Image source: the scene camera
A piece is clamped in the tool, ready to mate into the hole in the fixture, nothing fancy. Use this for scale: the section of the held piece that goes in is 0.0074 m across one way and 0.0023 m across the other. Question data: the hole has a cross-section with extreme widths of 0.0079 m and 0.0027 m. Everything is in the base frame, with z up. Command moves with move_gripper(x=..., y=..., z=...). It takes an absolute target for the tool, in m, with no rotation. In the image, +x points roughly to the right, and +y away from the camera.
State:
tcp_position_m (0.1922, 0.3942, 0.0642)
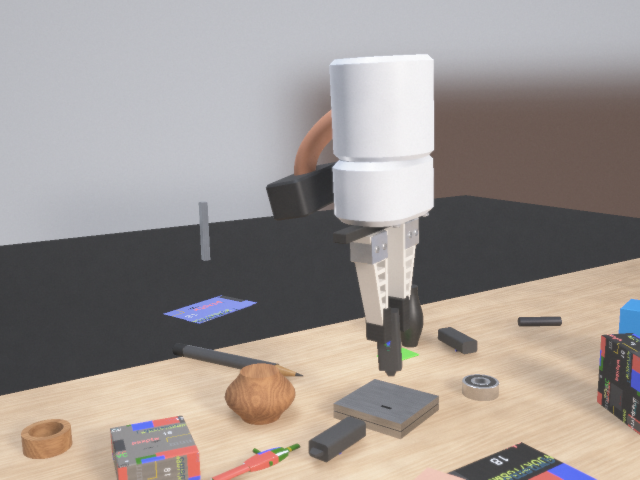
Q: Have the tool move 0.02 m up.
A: move_gripper(x=0.1922, y=0.3942, z=0.0842)
